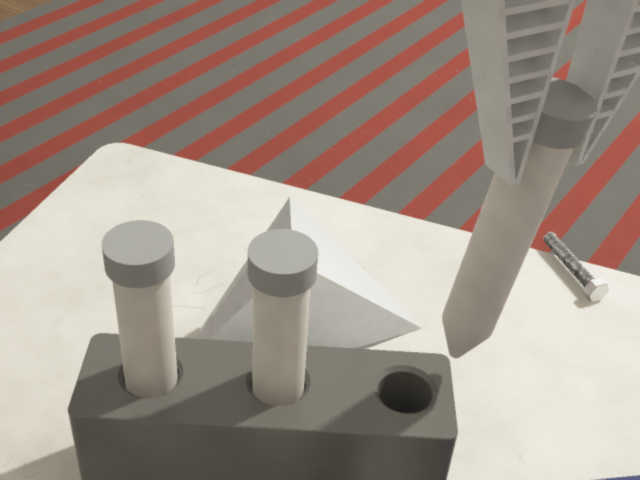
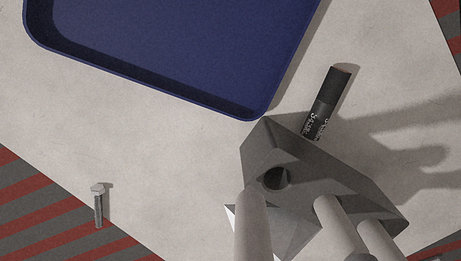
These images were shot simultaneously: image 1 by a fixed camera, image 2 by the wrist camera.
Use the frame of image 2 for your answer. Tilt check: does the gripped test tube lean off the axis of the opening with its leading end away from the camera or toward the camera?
away
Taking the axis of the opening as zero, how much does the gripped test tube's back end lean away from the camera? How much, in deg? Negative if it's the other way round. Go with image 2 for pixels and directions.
-6
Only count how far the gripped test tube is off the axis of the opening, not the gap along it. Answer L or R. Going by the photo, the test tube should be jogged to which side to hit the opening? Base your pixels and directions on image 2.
R
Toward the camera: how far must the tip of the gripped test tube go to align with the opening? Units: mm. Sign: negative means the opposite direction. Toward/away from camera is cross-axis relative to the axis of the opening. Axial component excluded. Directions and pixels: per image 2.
-6
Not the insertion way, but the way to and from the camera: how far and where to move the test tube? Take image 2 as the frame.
6 mm farther from the camera
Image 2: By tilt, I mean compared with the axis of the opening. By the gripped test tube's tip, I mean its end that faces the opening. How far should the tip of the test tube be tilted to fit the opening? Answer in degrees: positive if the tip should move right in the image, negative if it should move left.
-3°
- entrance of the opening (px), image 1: (405, 388)
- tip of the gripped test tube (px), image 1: (454, 353)
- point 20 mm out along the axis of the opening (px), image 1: (411, 353)
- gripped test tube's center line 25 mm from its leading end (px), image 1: (472, 310)
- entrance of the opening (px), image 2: (277, 180)
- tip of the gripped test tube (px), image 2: (249, 188)
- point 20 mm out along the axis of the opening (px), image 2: (283, 197)
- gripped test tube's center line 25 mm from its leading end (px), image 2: (250, 209)
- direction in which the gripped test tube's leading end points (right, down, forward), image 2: [0.03, -0.34, 0.94]
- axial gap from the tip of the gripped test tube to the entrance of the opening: 9 mm
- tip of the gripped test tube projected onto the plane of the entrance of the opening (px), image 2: (248, 180)
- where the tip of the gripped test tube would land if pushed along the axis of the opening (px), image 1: (451, 369)
